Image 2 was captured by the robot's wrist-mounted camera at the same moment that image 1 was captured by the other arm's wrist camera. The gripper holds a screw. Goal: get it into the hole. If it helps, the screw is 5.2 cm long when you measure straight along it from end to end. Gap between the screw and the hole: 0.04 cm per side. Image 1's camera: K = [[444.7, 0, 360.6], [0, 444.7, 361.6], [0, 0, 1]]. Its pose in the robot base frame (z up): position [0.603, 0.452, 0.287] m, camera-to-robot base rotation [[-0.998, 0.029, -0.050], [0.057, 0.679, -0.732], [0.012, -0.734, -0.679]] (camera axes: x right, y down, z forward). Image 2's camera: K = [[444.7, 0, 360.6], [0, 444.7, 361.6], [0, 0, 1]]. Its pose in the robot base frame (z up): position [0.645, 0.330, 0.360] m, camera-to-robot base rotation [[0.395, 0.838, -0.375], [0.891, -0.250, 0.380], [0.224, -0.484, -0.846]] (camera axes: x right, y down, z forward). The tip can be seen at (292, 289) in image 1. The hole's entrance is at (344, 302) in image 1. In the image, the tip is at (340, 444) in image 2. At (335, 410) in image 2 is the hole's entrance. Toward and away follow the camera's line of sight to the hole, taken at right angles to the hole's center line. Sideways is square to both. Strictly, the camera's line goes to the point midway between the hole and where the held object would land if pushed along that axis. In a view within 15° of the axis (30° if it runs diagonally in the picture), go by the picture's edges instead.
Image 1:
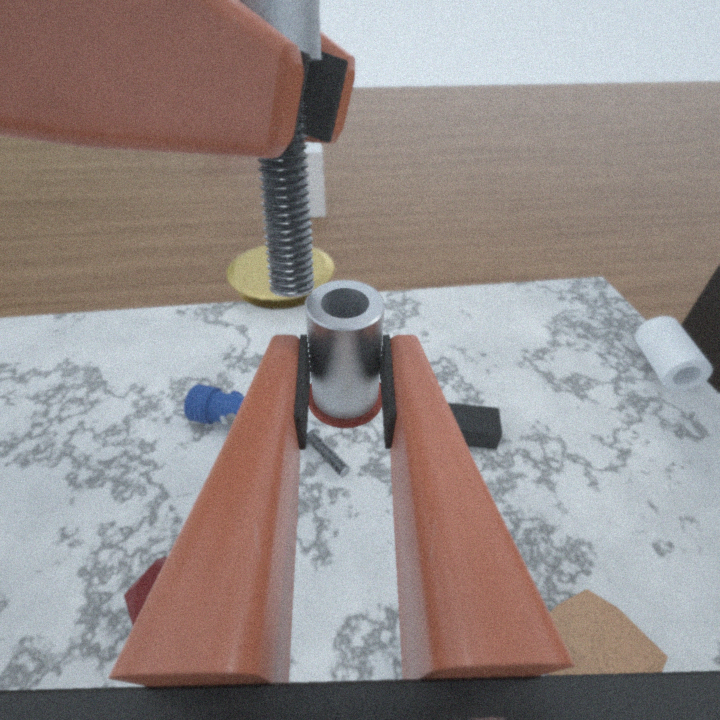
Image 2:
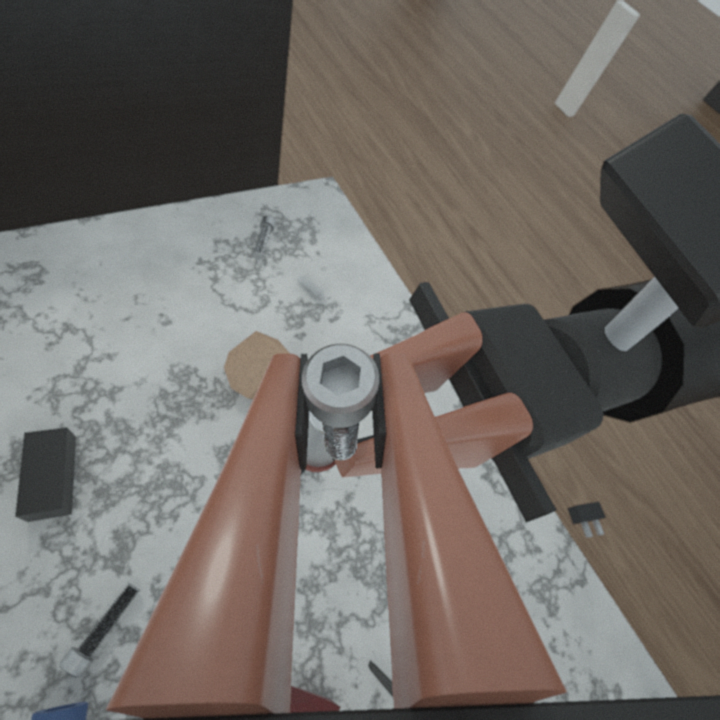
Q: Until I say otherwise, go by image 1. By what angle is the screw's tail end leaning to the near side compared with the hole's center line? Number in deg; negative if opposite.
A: -14
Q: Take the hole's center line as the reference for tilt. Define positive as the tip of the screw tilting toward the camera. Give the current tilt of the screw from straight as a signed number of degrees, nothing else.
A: 14
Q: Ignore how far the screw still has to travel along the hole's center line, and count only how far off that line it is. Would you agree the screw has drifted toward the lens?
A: No
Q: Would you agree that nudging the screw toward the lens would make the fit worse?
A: No
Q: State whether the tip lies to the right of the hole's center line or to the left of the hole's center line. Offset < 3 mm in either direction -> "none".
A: Left
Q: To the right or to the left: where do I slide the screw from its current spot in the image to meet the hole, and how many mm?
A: To the right, 11 mm
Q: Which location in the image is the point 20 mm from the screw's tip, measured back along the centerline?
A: (285, 193)
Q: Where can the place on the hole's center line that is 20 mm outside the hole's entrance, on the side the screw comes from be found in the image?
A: (344, 217)
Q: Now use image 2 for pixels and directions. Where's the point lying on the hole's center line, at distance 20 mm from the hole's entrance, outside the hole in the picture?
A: (350, 381)
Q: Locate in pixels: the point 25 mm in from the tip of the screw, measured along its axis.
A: (340, 418)
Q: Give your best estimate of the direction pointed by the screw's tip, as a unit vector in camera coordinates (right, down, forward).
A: [-0.04, 0.44, 0.90]
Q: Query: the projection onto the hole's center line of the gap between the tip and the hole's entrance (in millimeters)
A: 2
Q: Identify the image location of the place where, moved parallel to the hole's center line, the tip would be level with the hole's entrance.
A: (339, 446)
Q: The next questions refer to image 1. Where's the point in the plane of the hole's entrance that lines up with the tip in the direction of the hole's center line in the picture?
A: (292, 294)
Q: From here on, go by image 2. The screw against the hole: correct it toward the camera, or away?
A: away
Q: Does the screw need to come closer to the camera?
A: No.
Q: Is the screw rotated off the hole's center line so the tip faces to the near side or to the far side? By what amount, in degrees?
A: 11 deg to the far side
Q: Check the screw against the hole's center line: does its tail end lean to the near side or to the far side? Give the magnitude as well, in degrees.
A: 11 deg to the near side
